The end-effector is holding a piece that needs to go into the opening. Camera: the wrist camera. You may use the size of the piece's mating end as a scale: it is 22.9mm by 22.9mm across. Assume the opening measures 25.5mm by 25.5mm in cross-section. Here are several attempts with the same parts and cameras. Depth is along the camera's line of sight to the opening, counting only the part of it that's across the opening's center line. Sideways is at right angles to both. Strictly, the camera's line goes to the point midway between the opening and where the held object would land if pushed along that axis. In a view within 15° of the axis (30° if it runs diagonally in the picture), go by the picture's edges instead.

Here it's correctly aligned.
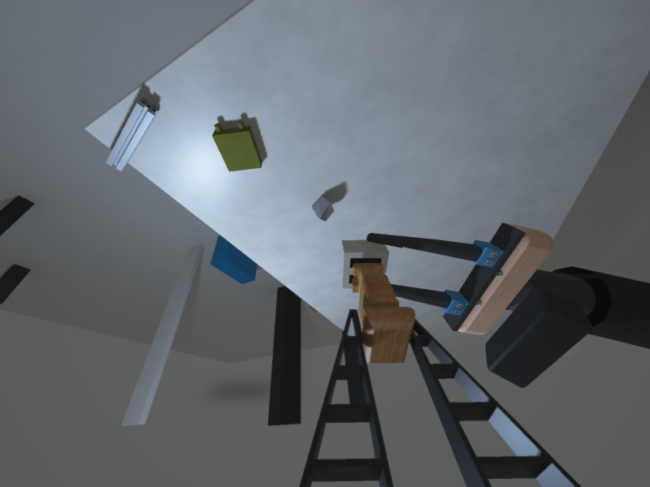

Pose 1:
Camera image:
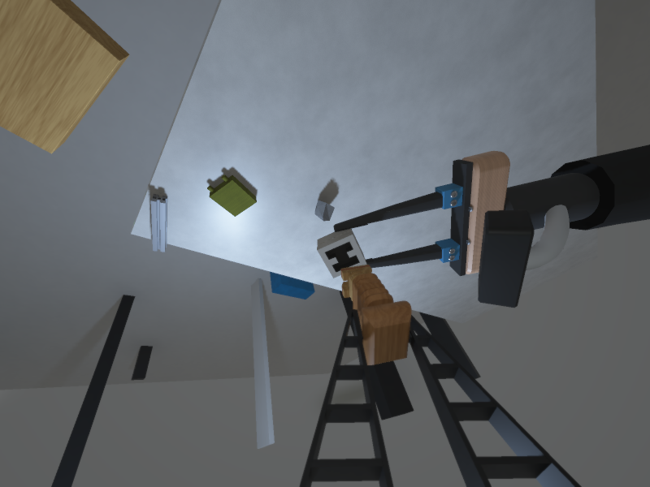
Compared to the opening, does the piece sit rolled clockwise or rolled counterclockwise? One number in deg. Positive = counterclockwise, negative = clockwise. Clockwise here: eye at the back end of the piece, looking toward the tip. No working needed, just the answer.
-22.0
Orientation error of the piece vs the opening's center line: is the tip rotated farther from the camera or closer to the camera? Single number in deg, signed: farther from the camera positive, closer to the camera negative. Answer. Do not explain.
2.2
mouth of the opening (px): (342, 257)

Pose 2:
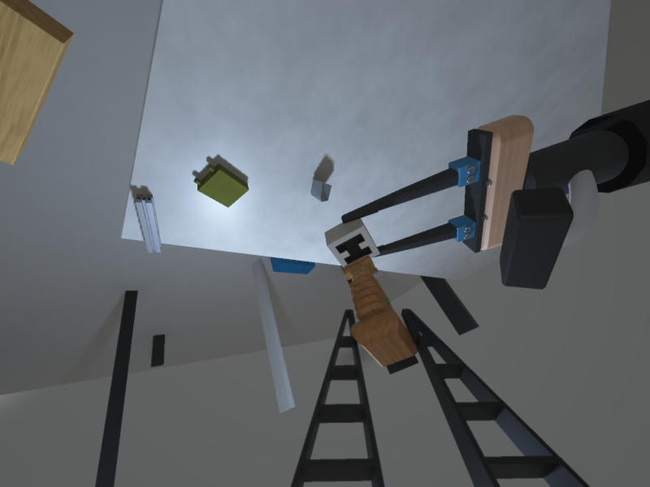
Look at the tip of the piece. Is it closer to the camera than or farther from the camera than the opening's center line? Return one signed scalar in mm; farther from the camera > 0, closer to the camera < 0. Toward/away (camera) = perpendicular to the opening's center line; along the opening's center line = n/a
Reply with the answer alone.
0.7
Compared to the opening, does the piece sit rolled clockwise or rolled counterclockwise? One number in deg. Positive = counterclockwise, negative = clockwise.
0.0
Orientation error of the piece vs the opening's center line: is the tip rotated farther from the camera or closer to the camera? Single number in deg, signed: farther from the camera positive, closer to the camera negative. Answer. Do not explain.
-0.2
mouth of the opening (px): (354, 249)

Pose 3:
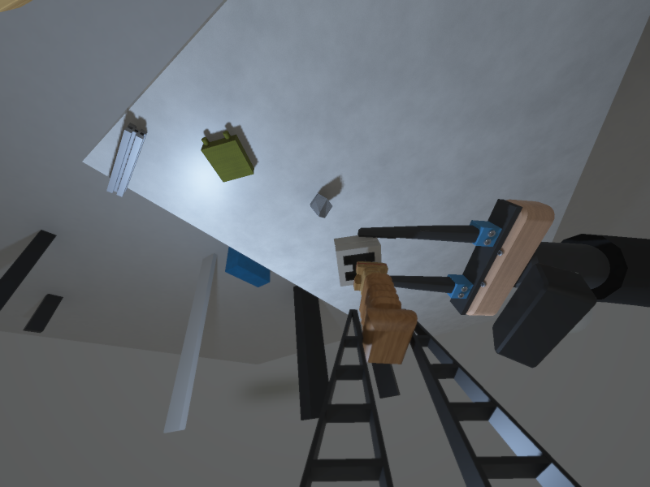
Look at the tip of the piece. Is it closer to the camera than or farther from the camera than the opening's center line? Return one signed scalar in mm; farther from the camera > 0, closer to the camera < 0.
4.4
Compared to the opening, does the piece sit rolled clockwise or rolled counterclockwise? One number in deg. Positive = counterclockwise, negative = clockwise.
-11.1
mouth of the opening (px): (359, 267)
